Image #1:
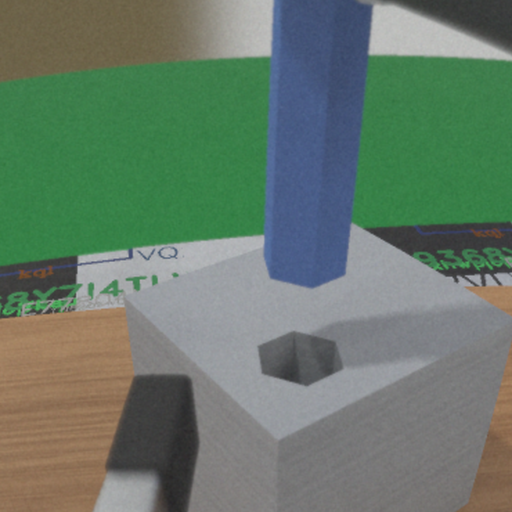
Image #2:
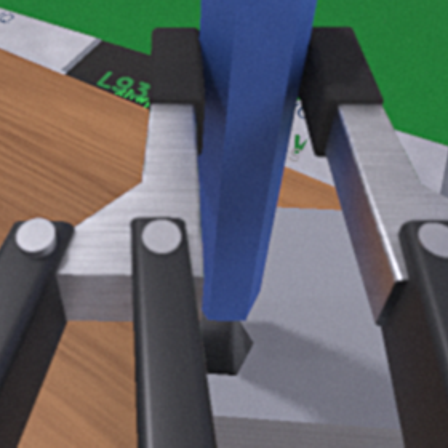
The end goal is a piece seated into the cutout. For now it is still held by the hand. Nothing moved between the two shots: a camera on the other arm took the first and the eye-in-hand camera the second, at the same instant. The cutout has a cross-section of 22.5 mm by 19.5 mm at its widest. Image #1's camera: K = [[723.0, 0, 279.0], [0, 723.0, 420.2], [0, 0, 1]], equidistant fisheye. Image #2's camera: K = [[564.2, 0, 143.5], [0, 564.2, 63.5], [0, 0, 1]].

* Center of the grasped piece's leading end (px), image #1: (303, 265)
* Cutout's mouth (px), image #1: (300, 357)
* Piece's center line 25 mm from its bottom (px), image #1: (311, 162)
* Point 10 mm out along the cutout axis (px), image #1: (301, 322)
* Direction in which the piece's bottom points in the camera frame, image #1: [-0.04, 0.72, 0.69]
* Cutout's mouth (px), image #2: (215, 340)
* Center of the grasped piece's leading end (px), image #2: (224, 290)
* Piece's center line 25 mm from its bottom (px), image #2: (230, 236)
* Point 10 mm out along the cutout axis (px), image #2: (217, 322)
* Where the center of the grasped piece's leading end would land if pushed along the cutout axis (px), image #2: (219, 336)
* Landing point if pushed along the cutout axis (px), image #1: (300, 352)

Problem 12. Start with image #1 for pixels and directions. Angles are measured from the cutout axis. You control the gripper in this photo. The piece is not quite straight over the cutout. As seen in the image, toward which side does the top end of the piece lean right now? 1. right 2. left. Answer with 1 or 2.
1

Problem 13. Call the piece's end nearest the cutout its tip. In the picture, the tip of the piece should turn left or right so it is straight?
right

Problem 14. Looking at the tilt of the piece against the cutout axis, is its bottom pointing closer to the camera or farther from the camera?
Farther

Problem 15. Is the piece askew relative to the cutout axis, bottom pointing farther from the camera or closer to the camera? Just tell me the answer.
Farther

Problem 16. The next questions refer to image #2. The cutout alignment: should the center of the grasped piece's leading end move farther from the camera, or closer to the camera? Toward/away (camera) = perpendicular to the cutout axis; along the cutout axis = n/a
Closer

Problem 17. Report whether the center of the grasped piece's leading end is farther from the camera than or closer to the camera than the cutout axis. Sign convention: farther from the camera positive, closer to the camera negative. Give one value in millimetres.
+1.5

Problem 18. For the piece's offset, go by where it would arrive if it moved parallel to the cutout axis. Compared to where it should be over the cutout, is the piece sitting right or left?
right

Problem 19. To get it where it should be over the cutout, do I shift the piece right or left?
left
